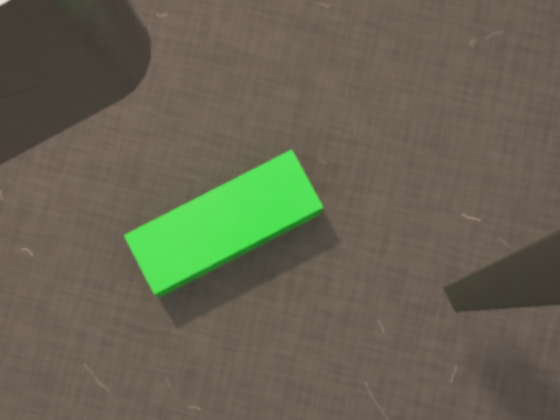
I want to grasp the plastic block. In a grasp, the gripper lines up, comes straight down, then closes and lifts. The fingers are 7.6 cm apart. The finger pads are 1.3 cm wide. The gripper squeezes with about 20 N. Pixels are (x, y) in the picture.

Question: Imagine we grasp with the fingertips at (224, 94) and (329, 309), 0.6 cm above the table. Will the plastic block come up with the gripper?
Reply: Yes.
